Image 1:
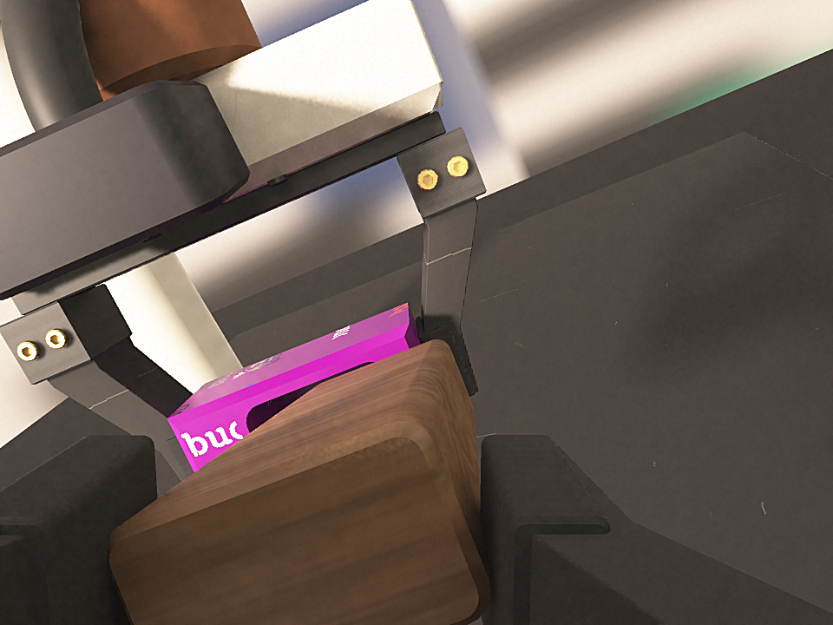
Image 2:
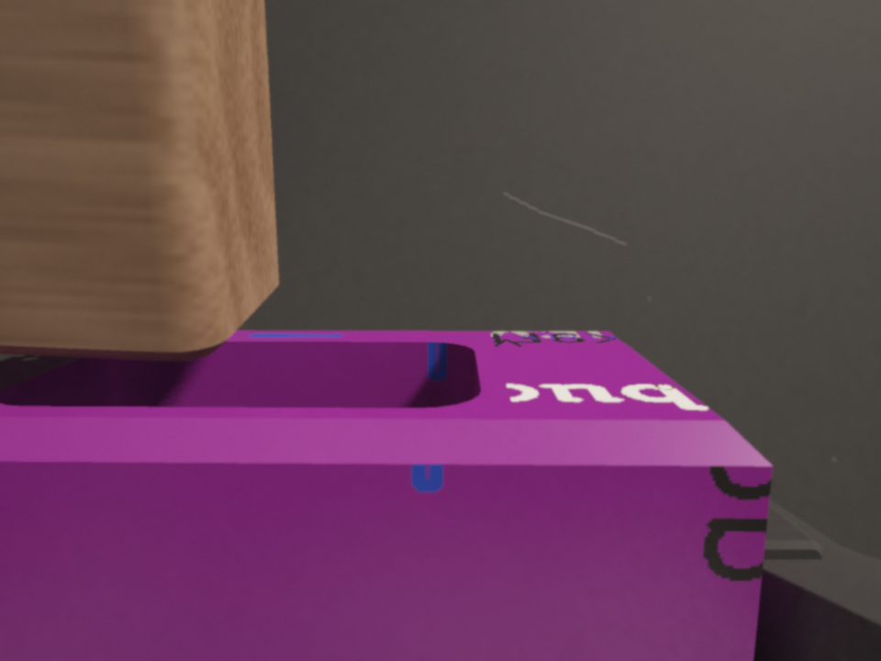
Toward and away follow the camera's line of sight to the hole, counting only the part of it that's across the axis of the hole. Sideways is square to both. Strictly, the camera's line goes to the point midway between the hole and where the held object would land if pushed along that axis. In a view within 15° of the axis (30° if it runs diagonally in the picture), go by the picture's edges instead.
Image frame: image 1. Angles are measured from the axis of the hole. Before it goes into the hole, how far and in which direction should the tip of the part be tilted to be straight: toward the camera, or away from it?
7° toward the camera
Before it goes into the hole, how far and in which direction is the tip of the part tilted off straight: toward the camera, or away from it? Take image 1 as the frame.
7° away from the camera
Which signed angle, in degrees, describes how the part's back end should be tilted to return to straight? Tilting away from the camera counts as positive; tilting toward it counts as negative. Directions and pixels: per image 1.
+7°
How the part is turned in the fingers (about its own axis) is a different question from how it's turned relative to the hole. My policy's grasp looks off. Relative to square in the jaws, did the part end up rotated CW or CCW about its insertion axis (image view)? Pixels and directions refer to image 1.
CCW
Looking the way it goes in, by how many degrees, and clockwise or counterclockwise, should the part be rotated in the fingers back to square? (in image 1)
It should be rotated 22° clockwise back to square.
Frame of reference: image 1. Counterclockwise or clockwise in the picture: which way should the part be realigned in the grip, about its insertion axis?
clockwise
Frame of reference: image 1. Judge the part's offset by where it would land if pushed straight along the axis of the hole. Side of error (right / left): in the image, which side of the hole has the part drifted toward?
Right
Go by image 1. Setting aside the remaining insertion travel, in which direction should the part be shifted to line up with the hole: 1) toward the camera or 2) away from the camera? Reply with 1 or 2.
2
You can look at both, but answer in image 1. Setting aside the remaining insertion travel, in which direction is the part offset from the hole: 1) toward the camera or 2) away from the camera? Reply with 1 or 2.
1
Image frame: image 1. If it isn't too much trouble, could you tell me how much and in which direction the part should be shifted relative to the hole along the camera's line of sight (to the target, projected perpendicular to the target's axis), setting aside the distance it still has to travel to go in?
10.9 mm away from the camera
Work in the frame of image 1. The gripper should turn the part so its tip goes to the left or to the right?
So the tip goes to the left.
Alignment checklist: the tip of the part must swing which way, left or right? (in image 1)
left
